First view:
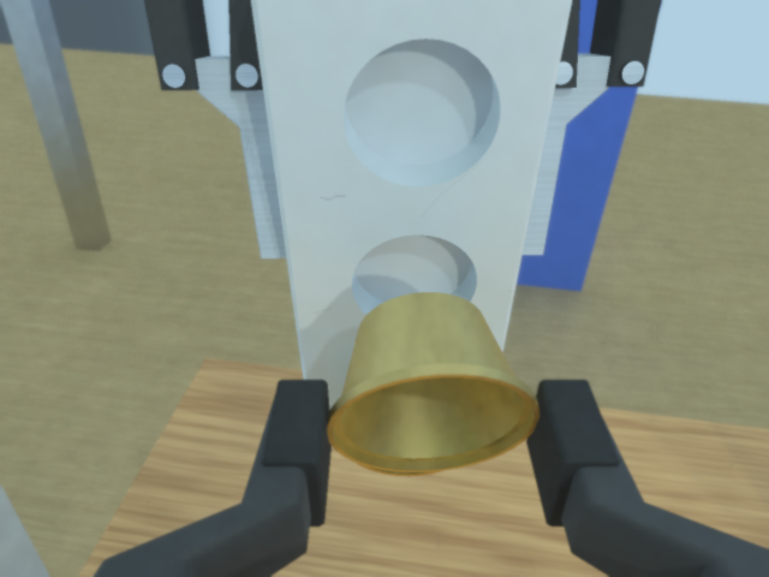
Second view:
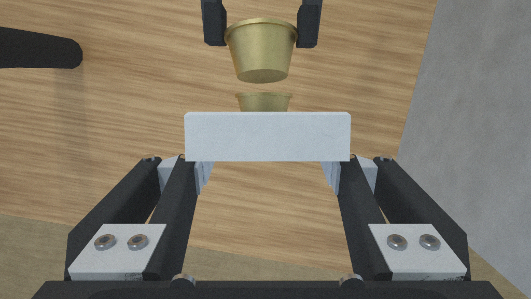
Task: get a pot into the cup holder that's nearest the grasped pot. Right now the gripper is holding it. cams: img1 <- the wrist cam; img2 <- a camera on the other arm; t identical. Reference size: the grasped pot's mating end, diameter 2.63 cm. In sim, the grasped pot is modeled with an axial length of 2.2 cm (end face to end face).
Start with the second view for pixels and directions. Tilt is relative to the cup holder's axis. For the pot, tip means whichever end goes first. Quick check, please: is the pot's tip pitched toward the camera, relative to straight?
Yes

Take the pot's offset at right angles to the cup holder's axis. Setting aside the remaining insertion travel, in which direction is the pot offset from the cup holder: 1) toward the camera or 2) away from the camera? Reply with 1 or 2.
1

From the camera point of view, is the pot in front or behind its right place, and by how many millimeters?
In front, 4 mm

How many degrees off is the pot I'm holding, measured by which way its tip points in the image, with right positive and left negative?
2°

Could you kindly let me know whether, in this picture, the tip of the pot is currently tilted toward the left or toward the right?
The tip is tilted toward the right.
